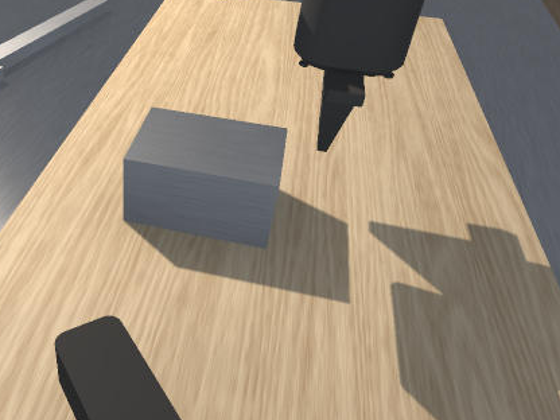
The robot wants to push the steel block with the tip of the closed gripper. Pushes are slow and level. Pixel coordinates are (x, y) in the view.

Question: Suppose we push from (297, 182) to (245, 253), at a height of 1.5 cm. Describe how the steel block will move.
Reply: It slides, and turns clockwise by about 15° (seen from above).
